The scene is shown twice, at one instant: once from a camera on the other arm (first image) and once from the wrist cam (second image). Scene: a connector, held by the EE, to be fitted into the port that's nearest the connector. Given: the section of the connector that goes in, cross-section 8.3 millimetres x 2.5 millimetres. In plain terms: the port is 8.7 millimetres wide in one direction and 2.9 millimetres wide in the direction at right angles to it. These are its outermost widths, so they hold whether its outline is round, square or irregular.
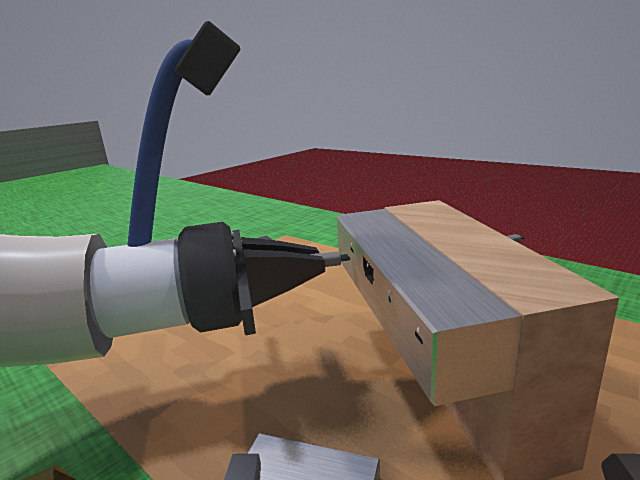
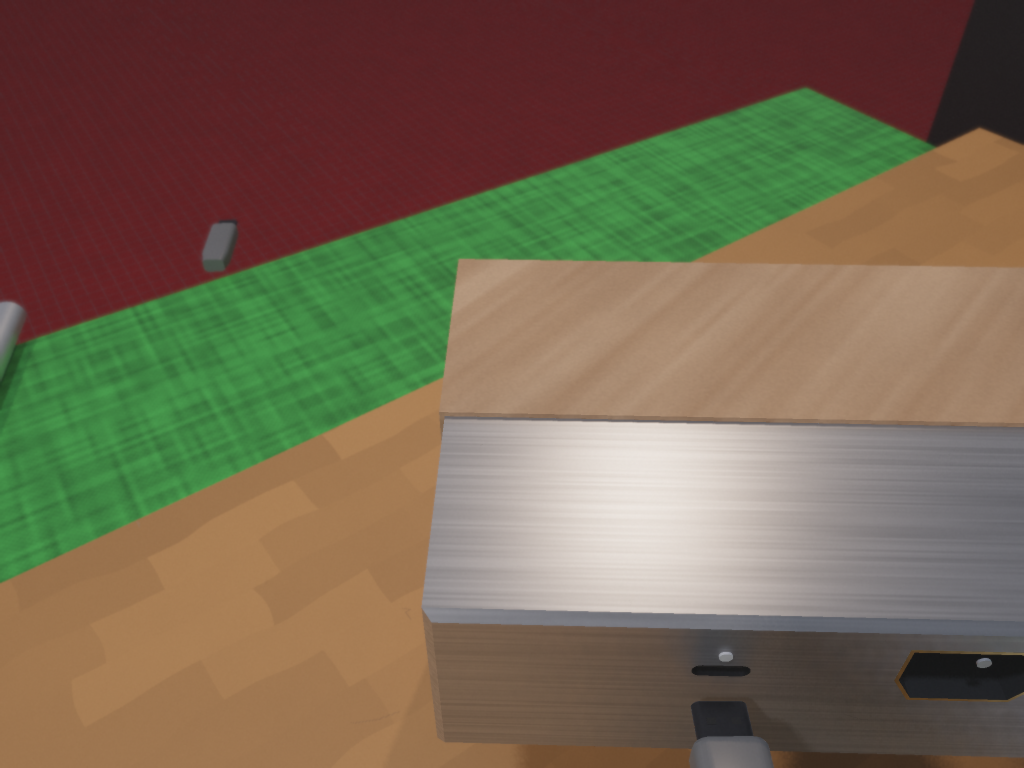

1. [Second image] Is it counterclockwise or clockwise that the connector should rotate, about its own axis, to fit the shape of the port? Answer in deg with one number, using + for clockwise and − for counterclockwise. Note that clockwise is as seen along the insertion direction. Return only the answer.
0
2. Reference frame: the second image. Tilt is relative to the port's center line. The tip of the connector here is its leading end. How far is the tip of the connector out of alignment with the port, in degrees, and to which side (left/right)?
3 degrees, left
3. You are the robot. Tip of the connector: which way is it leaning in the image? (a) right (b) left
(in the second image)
b
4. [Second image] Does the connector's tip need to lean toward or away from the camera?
It needs to lean toward the camera.
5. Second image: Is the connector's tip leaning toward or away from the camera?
It's leaning away from the camera.
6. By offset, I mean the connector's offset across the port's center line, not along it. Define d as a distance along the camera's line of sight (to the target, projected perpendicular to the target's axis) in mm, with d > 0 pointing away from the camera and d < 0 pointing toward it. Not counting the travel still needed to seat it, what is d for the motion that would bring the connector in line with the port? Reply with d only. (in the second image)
-4.9
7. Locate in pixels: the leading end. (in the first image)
(348, 257)
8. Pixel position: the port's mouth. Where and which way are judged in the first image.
(352, 249)
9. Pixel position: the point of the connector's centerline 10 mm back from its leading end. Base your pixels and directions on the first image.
(334, 258)
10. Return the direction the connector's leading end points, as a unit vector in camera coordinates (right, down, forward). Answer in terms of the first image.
[0.97, -0.10, 0.21]
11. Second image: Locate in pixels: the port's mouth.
(720, 670)
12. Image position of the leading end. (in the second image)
(718, 704)
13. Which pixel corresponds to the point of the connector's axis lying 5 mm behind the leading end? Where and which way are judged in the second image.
(724, 736)
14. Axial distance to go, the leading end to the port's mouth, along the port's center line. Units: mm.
2.6 mm
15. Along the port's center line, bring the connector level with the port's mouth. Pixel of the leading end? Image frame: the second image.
(715, 688)
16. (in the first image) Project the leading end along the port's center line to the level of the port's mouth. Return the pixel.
(352, 256)
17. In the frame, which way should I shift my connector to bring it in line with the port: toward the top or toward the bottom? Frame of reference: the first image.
top
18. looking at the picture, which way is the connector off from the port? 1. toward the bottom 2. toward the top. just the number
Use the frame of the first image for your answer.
1
